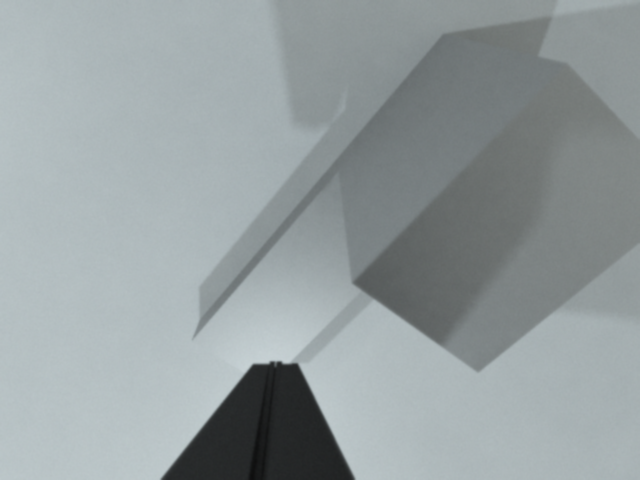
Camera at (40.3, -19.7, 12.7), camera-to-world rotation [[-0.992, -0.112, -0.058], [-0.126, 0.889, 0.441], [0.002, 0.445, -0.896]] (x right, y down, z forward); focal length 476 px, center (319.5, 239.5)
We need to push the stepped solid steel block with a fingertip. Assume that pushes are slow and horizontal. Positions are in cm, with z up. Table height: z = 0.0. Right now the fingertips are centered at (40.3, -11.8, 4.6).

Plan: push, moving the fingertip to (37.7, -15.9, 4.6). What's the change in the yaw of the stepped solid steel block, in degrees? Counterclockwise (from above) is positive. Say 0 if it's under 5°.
0

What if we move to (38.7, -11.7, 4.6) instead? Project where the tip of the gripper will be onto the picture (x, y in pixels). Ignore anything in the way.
(345, 400)

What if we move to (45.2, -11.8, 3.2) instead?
(80, 331)
